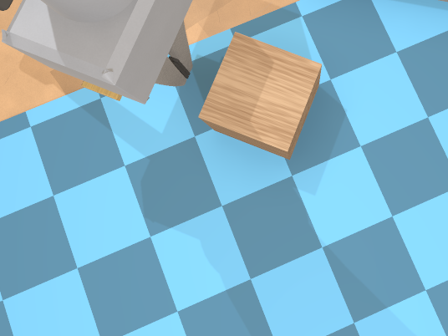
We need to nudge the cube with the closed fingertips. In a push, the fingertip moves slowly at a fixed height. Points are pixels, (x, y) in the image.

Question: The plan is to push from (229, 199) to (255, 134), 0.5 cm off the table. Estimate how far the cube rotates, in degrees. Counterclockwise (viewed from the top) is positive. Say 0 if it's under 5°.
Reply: 0
